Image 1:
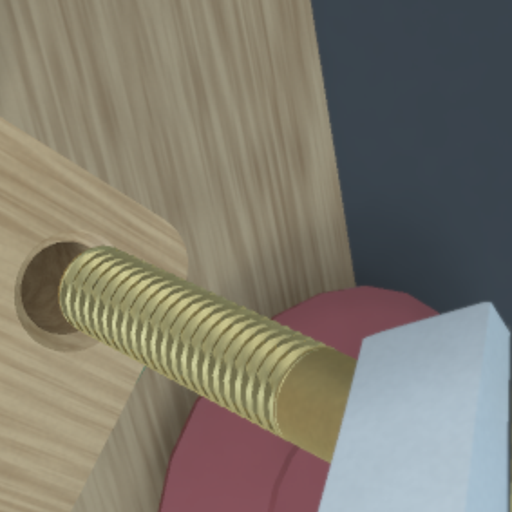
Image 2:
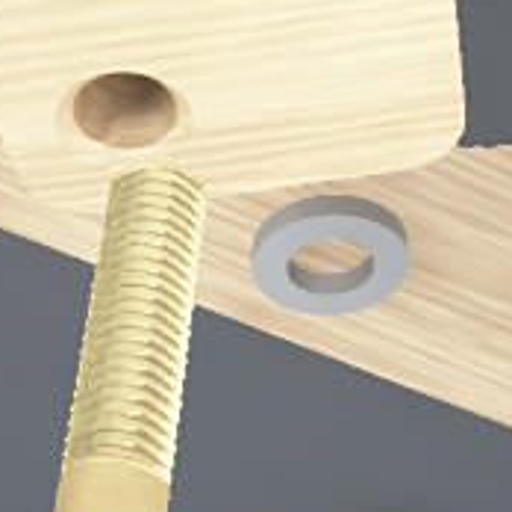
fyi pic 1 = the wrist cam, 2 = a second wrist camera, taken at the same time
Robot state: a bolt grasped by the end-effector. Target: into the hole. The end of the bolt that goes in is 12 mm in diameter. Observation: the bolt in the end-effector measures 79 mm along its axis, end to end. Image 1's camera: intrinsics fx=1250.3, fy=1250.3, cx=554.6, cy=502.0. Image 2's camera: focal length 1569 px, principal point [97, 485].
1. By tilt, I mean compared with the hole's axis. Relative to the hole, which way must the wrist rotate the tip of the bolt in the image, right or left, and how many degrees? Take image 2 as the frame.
Left, 5 degrees
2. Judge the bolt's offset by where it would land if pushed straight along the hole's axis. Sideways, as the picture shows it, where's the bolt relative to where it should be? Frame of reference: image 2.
Too far right
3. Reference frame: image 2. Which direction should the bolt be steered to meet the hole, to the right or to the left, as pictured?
It should be steered to the left.
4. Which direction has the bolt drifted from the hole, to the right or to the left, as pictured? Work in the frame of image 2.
It has drifted to the right.
